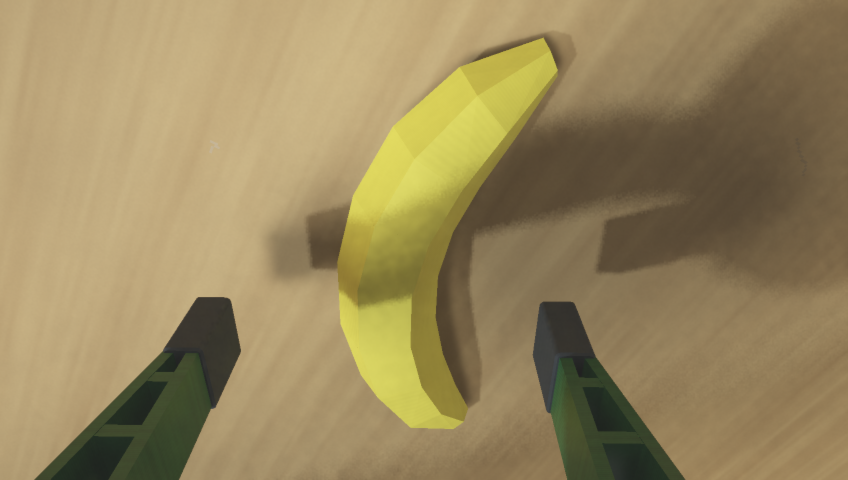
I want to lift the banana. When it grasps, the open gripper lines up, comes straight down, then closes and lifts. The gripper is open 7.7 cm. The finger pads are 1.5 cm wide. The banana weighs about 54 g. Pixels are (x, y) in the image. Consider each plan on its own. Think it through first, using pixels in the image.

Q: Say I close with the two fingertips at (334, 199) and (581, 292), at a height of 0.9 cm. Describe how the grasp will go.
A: Way in: clear.
The fingers overlap it by 1.6 cm from their tips.
Width at the pads: 3.0 cm
Once gripped, the pads press on it about 5° from head-on.
Weight: about 54 g
Center of mass: (414, 271), 1.6 cm horizontally from the middle of where it's gripped
The pads can hold that.
Answer: It's held firmly, and lifts cleanly.

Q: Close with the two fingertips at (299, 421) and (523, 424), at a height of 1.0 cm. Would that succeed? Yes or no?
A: Way in: clear.
The fingers overlap it by 0.9 cm from their tips.
They meet a corner or a slope.
That's too steep for friction to hold.
Answer: No

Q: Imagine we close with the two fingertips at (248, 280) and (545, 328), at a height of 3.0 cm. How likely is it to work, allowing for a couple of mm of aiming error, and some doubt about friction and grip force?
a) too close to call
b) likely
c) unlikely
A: Way in: clear.
Between the pads: nothing. They close 0.5 cm short of it.
Answer: c

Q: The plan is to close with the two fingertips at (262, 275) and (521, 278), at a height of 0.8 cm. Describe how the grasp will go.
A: Way in: clear.
The fingers overlap it by 1.7 cm from their tips.
Width at the pads: 2.9 cm
Once gripped, the pads press on it about 5° from head-on.
Weight: about 54 g
Center of mass: (414, 271), 0.8 cm horizontally from the middle of where it's gripped
The pads can hold that.
Answer: It's held firmly, and lifts cleanly.
